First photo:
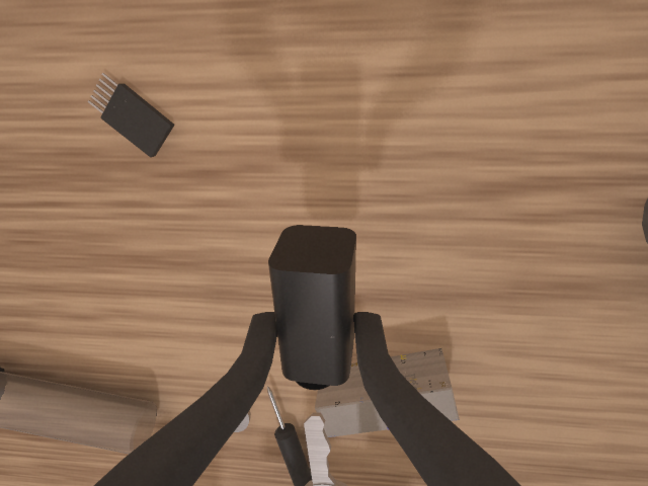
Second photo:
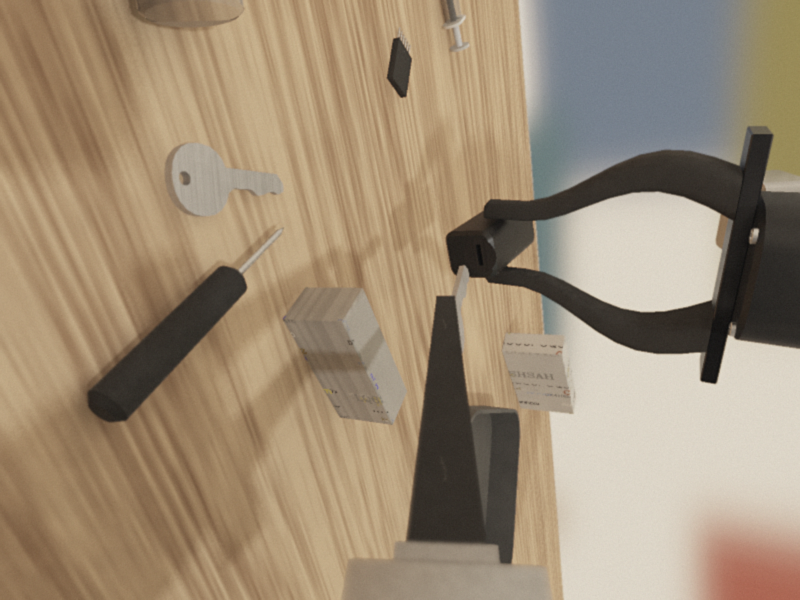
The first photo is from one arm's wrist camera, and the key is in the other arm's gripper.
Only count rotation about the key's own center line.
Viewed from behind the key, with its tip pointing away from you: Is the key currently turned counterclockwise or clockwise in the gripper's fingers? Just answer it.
Counterclockwise
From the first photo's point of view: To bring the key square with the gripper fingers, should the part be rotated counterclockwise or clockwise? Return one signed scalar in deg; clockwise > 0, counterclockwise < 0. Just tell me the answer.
-14
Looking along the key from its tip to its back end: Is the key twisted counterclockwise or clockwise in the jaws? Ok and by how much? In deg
14° clockwise
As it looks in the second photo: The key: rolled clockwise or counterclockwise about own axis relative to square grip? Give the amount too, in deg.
14° counterclockwise
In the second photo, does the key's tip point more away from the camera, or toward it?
Away
